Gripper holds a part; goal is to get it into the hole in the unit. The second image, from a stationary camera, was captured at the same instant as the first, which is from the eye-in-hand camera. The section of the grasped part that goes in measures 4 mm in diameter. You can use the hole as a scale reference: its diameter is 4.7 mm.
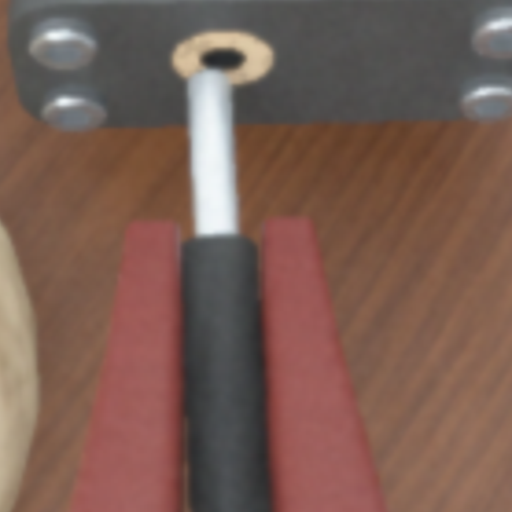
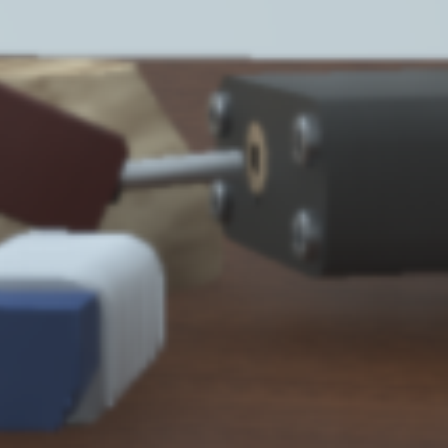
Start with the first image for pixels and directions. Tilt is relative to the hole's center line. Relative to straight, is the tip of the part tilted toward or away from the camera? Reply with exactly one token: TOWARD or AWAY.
TOWARD

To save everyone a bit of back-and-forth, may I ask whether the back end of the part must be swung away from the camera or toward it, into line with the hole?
Toward

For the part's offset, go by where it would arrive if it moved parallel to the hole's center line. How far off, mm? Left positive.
1 mm

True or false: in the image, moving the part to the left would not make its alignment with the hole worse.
False

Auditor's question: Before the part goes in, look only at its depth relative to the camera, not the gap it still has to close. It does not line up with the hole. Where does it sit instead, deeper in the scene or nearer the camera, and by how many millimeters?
Deeper in the scene, 1 mm

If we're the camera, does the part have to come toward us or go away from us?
toward us
